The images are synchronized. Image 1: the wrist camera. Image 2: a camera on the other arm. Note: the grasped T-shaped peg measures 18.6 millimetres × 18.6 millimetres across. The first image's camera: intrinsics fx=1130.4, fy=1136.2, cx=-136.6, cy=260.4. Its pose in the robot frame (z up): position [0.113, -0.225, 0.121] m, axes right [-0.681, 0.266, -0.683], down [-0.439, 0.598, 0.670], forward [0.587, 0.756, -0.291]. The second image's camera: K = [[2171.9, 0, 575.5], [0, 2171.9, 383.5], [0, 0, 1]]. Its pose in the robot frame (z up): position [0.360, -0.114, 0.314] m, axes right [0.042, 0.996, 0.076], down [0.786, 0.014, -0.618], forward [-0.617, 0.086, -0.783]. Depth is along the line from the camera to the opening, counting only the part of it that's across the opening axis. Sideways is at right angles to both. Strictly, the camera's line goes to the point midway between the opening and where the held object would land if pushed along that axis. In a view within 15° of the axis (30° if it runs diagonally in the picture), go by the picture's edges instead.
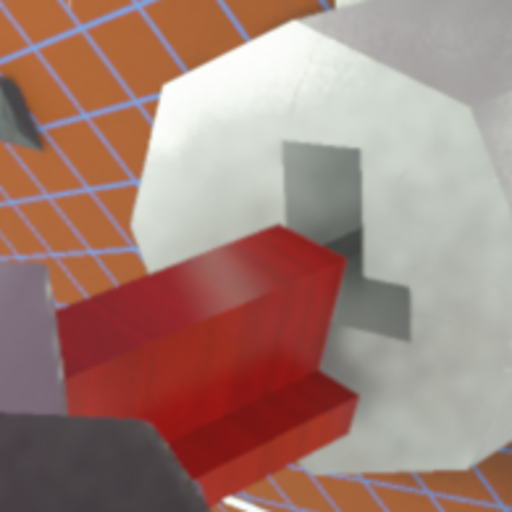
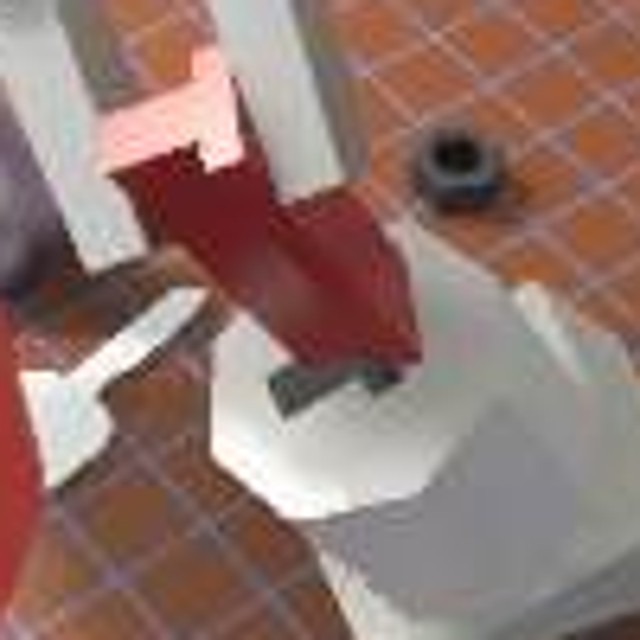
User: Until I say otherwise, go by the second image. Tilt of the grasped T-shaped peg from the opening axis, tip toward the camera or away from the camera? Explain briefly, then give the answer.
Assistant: Tip at (358, 327)
50 mm back along its center line: (207, 165)
If it were straight, that would be at (204, 156)
The difference has a component of 8.6 px toward the camera
At about 5.6 px/mm, that's 8.6 / 5.6 = 1.5 mm
Its back end leans asin(1.5 / 50) = 2° that way, so its tip points away from the camera
Answer: away

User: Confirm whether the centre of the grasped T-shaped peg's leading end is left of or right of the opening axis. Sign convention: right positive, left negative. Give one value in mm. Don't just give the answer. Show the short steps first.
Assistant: Tip at (358, 327), opening at (327, 366)
Gap along the axis ≈ 4.6 mm
Pushed straight in, it lands at (371, 341)
Its miss has a component of 49.0 px right
Scale that way ≈ 6.52 px/mm
Offset = 49.0 / 6.52 = 7.5 mm
Answer: 7.5

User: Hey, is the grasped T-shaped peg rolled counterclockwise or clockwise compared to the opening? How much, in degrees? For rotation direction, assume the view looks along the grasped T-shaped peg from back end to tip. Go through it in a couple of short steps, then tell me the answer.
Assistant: Across its tip, its midline runs from (303, 346) to (415, 309)
Matched to the opening, that would run from (307, 360) to (410, 295)
So it's rolled about 16° clockwise
Answer: clockwise, 16 deg
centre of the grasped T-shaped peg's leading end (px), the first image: (294, 316)
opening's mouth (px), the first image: (323, 234)
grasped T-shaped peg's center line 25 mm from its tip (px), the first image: (117, 396)
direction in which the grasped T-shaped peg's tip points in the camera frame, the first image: [0.85, -0.28, 0.44]
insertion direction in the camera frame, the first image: [0.83, -0.29, 0.47]
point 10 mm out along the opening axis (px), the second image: (299, 337)
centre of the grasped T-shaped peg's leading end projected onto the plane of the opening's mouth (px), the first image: (322, 303)

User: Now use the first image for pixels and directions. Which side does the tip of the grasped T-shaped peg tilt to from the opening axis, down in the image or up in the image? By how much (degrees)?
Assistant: down, 1 deg

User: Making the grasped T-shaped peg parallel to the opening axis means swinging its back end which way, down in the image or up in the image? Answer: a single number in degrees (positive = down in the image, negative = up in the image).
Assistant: 1
